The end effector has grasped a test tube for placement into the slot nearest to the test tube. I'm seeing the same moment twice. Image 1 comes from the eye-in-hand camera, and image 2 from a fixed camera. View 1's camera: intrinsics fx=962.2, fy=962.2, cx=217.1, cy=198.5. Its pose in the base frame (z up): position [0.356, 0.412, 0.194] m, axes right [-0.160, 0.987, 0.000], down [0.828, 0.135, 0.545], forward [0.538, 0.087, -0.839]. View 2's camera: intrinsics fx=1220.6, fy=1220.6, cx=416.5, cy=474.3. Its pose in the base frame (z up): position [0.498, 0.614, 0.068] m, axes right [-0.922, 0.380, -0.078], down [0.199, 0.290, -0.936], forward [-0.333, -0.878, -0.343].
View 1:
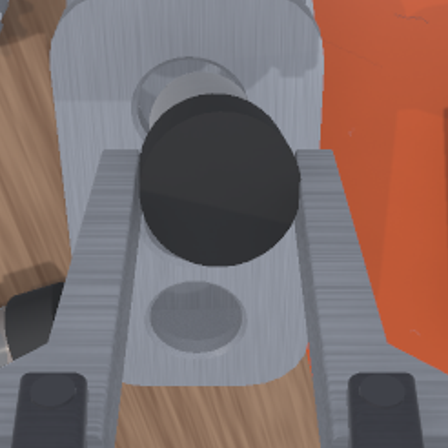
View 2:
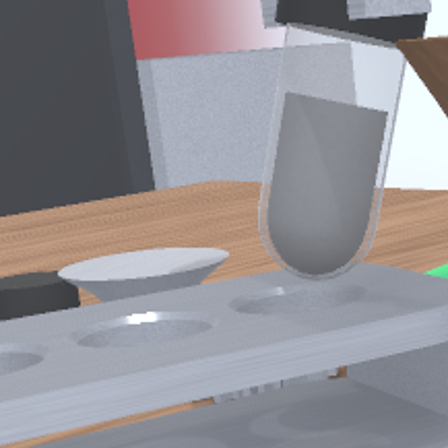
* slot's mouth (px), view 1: [190, 111]
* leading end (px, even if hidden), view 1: [198, 113]
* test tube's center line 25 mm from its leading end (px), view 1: [208, 146]
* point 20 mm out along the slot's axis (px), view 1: [187, 164]
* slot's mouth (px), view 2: [298, 298]
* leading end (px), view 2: [307, 277]
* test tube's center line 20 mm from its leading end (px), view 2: [328, 153]
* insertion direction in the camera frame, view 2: [0.08, 0.94, 0.34]
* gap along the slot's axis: 3.4 mm
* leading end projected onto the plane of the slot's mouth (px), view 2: [309, 298]
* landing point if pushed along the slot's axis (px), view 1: [199, 105]

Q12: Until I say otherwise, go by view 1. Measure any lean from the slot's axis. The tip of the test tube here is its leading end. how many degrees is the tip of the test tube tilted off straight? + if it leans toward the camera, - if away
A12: -16°

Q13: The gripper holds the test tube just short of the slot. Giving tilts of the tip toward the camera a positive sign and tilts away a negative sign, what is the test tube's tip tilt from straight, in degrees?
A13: -16°

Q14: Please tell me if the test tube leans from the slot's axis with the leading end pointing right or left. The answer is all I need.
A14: left

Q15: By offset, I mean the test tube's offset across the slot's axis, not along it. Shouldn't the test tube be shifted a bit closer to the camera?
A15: No

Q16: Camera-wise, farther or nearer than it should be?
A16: Nearer

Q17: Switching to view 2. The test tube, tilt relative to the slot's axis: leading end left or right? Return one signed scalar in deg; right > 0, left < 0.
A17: -16

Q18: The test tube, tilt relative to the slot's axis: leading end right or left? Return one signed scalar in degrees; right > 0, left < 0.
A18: -16
